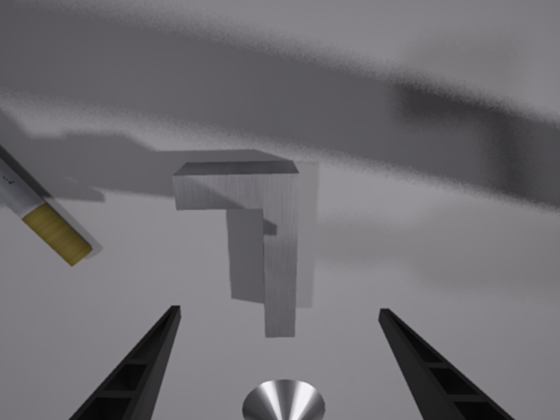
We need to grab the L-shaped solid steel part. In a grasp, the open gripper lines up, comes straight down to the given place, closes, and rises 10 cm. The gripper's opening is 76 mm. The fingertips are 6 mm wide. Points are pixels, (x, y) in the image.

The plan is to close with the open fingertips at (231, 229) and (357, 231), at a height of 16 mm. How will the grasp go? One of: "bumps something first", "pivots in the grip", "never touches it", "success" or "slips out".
success
